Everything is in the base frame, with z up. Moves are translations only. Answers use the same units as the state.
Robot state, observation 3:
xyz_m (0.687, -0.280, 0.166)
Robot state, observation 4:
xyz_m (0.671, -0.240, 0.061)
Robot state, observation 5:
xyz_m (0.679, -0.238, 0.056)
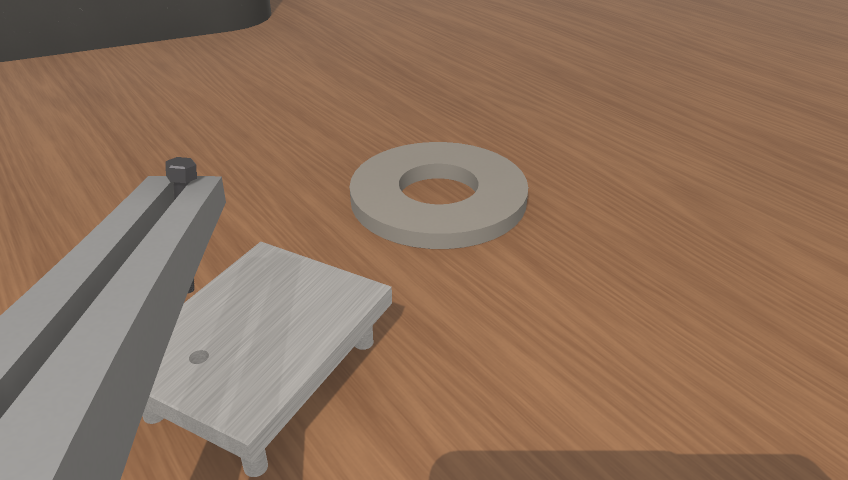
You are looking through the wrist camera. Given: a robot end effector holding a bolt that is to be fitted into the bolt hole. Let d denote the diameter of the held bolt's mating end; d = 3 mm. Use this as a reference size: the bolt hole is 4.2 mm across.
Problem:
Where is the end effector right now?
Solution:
(0.679, -0.238, 0.056)
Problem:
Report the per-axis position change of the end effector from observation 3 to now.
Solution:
(-0.008, 0.042, -0.110)
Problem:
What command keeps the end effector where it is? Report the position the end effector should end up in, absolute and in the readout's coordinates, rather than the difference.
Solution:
(0.679, -0.238, 0.056)
